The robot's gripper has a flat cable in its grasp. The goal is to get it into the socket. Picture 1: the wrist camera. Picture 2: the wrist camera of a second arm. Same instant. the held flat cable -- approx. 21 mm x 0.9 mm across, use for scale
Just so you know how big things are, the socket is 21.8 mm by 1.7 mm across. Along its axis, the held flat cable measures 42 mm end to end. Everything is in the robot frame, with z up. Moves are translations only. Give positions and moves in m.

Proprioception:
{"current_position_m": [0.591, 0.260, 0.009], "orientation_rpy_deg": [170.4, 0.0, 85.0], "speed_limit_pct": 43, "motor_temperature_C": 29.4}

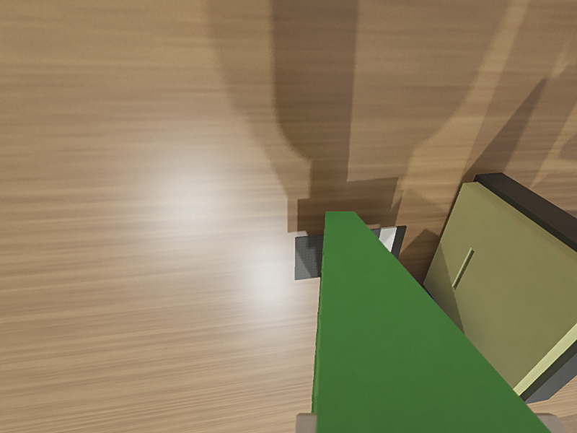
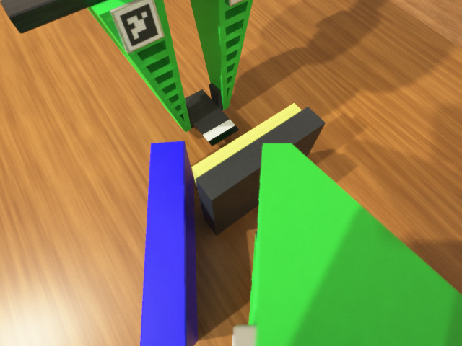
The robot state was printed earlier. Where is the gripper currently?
[0.591, 0.260, 0.009]
